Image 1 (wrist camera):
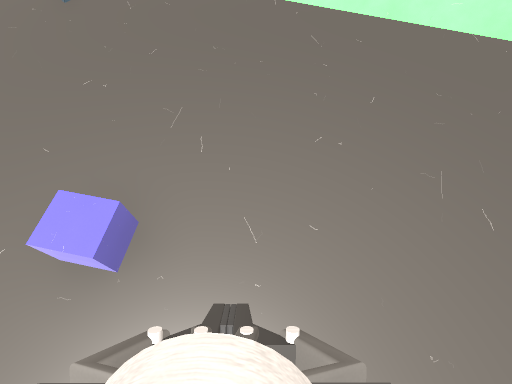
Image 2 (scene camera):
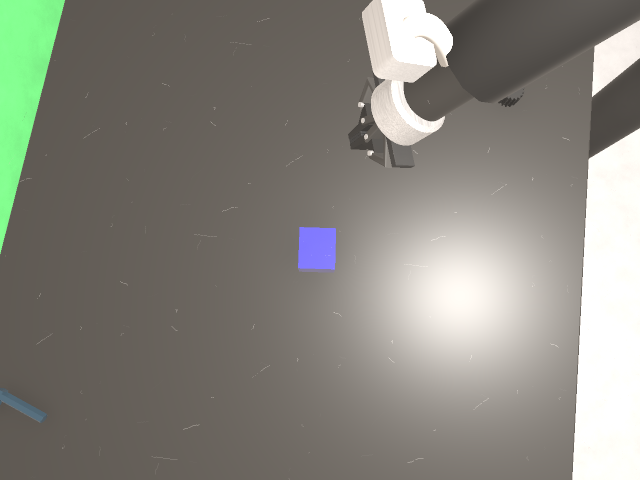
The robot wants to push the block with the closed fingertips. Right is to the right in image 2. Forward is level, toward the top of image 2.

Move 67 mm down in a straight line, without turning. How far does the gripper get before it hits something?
About 41 mm
